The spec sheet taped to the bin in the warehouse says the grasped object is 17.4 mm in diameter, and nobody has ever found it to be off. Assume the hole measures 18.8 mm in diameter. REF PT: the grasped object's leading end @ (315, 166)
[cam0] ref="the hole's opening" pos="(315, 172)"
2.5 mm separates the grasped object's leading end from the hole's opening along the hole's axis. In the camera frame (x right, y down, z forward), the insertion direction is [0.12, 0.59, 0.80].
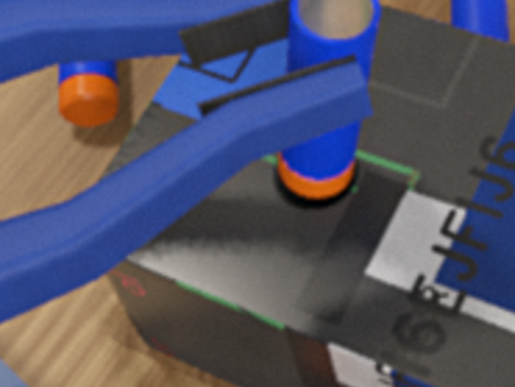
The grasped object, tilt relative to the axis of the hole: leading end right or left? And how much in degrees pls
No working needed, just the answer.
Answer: 10° left

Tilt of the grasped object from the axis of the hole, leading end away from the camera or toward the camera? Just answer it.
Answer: Away

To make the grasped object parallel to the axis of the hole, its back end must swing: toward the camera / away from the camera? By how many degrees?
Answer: 4° away

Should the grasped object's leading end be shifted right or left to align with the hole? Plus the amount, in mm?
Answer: 0 mm

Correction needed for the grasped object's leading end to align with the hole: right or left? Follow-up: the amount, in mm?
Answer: 0 mm

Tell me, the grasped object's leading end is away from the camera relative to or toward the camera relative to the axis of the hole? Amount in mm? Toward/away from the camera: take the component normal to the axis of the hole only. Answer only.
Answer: 0 mm

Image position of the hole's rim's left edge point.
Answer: (276, 181)

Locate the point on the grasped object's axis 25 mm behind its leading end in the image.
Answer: (322, 108)

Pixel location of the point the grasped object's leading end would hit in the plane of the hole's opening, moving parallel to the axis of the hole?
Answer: (316, 172)

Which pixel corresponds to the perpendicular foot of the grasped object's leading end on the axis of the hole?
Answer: (314, 166)
